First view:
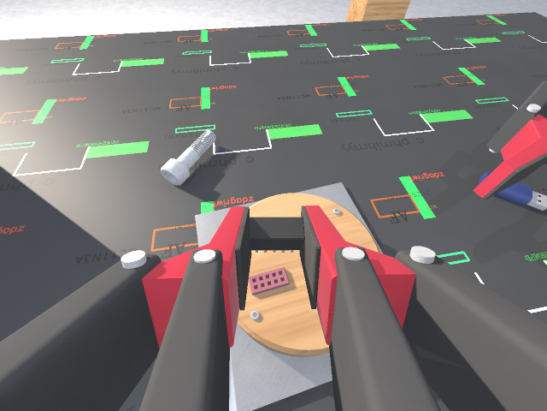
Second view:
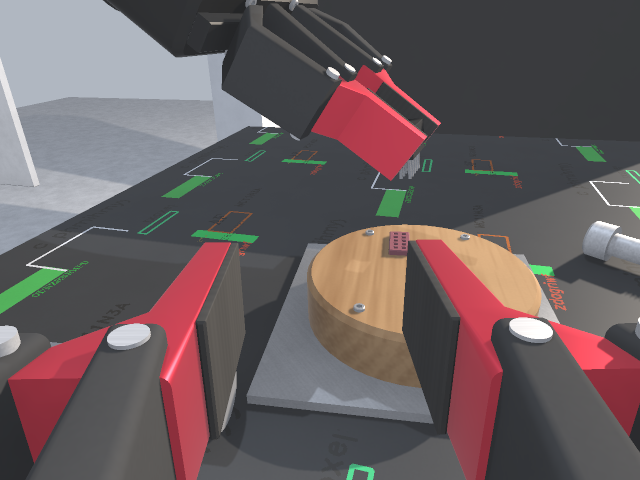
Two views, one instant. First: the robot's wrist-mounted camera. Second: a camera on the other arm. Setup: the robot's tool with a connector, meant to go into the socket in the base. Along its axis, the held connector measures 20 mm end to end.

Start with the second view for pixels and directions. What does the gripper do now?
Swing the connector's upper end 6.2 deg right, pivoting on its leading end. Turn it 15.1 deg counterclockwise, as seen from its upper end. Move the connector 2.5 mm left and 3.1 mm to the far side. Then guide it straight in.

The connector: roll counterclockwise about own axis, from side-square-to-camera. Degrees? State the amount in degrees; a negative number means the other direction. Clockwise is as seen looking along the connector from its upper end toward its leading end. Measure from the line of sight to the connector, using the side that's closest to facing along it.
-14.7
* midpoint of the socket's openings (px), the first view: (268, 279)
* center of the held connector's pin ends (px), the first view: (274, 247)
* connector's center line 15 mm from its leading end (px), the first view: (275, 233)
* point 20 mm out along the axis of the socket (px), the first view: (268, 265)
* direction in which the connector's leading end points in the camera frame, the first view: [-0.03, 0.48, 0.88]
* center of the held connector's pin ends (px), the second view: (410, 173)
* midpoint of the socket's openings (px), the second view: (399, 240)
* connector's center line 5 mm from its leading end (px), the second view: (409, 161)
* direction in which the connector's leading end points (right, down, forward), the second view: [0.13, 0.90, 0.41]
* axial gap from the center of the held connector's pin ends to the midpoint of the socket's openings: 32.3 mm
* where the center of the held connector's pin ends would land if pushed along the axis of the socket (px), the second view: (405, 243)
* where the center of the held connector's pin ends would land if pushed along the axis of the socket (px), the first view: (273, 273)

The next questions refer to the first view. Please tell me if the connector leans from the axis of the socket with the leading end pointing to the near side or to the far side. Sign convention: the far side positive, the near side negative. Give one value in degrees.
+6.0

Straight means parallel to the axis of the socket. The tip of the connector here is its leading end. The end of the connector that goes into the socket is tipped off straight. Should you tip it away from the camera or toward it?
toward
